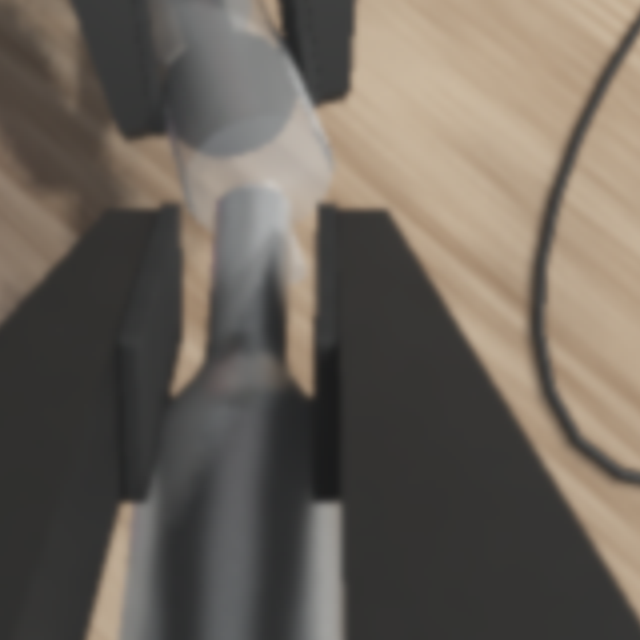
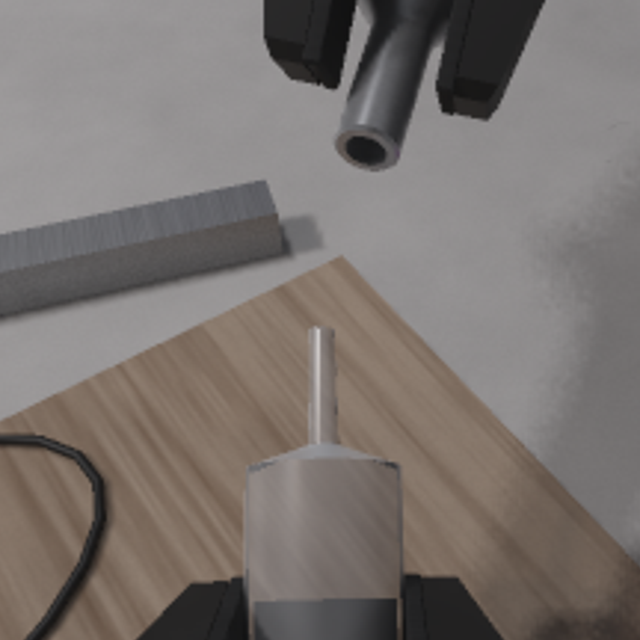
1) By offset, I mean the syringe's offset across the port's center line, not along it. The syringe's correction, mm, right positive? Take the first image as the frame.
-4.6 mm
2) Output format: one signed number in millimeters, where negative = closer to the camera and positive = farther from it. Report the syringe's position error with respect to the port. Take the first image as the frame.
26.5
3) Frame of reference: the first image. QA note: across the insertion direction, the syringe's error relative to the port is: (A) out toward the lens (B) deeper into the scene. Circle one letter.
B
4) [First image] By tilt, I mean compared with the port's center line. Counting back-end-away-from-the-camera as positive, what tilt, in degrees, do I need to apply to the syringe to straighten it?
-14 degrees
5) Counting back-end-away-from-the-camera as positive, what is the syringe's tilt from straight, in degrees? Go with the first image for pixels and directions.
14 degrees
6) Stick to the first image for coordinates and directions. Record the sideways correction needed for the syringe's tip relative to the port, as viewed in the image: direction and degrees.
Left, 14°
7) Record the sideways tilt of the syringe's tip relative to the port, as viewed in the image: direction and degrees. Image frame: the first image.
Right, 14°
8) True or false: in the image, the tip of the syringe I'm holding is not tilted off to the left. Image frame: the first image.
True
